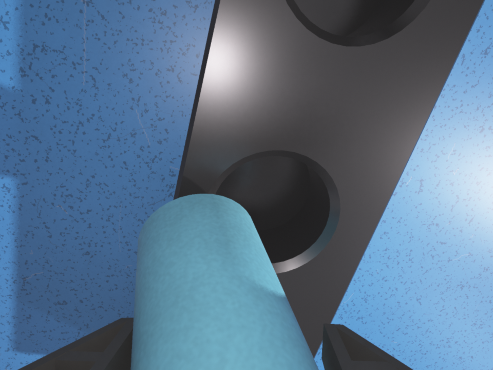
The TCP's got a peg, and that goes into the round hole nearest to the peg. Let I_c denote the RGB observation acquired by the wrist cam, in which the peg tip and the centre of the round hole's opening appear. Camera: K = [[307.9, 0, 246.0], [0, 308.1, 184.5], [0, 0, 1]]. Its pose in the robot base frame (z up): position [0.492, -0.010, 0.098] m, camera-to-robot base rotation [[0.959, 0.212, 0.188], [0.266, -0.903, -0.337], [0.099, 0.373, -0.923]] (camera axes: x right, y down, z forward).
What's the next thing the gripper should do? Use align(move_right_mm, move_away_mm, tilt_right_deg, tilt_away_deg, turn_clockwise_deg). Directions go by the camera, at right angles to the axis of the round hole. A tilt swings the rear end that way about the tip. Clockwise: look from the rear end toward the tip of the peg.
align(18.8, 0.4, -8, -10, 0)
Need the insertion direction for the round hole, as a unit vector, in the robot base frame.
[0.00, 0.00, -1.00]
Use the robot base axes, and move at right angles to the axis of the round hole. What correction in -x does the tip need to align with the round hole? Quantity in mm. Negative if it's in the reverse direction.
-18
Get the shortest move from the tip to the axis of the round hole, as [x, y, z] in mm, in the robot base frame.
[17.6, 6.6, 0.0]
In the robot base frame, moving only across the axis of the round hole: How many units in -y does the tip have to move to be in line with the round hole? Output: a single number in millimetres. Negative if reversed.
-7
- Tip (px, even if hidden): [197, 237]
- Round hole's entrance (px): [272, 217]
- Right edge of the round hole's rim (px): [332, 208]
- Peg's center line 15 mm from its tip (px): [207, 286]
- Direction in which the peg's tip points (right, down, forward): [-0.25, -0.51, 0.82]
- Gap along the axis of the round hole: 5 mm
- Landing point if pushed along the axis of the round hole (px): [198, 226]
